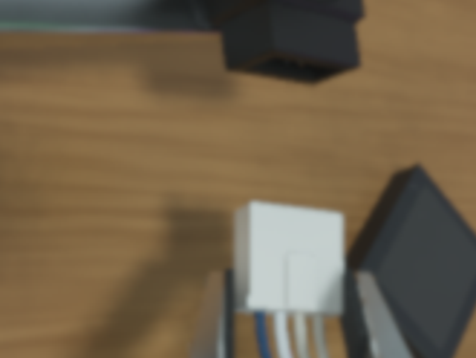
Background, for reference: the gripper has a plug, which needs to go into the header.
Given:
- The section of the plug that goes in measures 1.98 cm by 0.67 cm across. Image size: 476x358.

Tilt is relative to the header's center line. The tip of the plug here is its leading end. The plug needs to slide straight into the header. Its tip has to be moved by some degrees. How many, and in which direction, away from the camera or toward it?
8 degrees, toward the camera.
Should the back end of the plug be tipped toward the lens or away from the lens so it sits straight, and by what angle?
Away from the lens, 8°
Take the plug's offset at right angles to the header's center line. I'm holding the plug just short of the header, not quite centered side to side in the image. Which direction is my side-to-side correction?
Rightward.
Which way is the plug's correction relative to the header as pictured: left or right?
Right
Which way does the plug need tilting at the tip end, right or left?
Left
